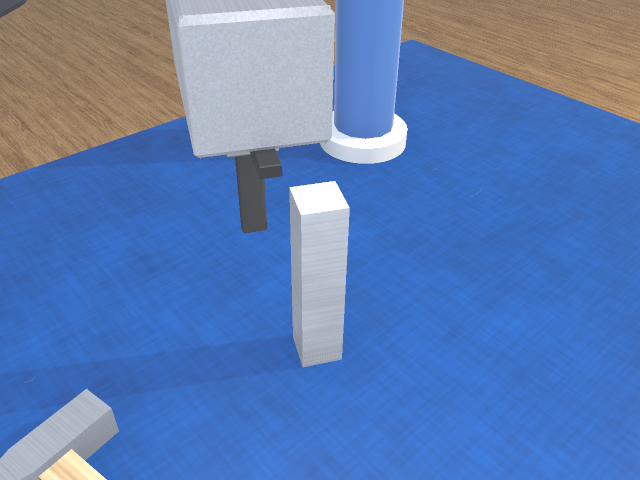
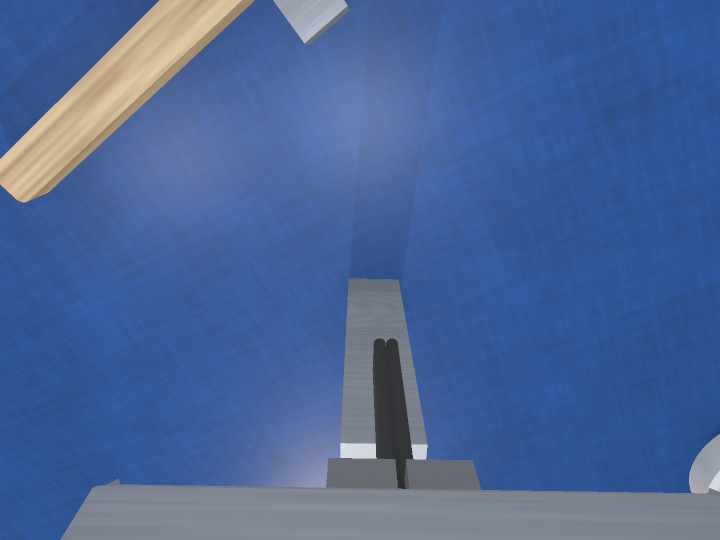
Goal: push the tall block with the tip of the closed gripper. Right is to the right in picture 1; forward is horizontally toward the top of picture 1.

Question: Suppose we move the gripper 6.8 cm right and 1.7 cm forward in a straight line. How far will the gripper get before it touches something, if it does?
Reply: About 1.8 cm
